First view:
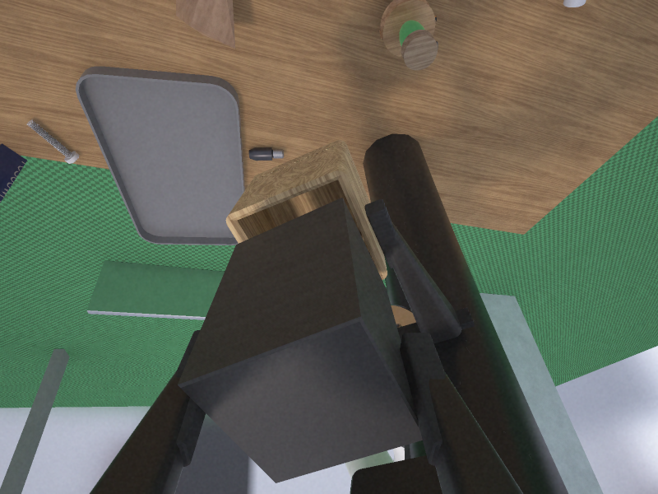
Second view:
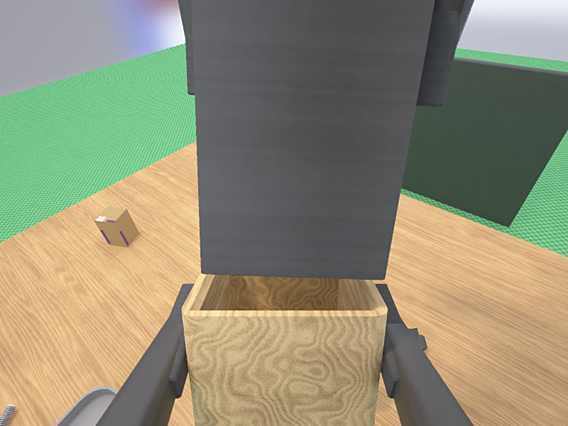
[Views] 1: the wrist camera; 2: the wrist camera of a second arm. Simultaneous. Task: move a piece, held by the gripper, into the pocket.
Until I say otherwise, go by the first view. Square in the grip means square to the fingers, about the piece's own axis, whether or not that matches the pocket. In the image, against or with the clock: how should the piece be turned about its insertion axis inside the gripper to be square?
with the clock
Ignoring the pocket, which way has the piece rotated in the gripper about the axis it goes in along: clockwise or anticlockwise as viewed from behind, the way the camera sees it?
anticlockwise
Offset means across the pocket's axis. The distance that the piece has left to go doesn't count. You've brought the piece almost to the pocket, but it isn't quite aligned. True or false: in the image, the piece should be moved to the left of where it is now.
True
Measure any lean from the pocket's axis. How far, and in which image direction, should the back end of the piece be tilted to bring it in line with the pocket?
3° to the left
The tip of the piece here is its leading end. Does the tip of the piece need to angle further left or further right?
Further right
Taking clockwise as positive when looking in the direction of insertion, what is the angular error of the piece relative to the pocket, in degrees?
-2°
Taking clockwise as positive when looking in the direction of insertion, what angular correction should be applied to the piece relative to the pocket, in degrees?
2°
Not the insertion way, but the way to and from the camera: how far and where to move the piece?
2.2 mm closer to the camera
